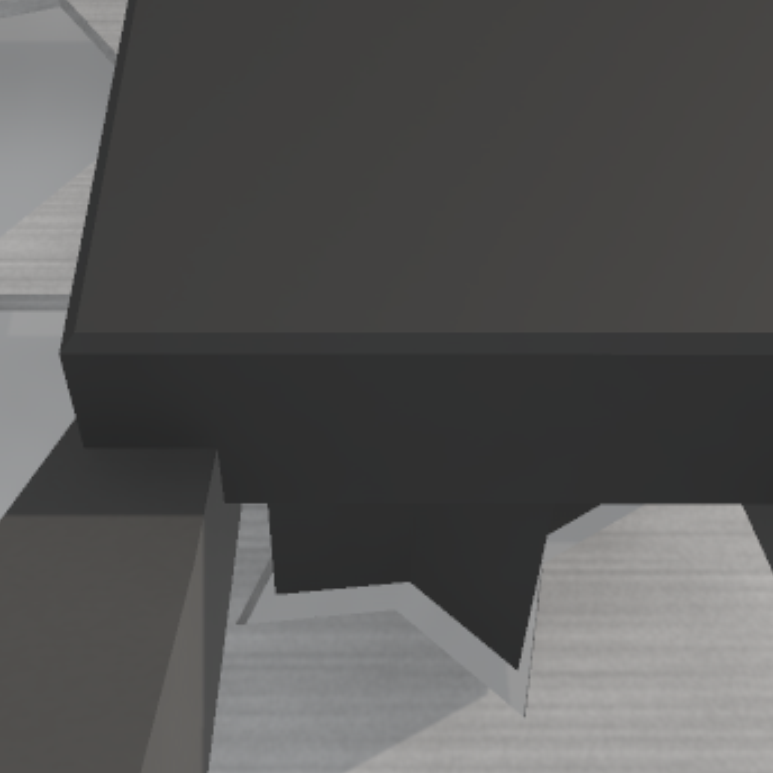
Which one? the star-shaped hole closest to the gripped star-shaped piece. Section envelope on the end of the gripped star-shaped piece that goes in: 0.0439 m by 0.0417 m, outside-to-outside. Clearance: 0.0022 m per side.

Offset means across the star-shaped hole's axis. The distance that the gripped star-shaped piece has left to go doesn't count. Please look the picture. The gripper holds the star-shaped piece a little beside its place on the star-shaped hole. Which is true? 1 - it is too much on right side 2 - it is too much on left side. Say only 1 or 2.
1
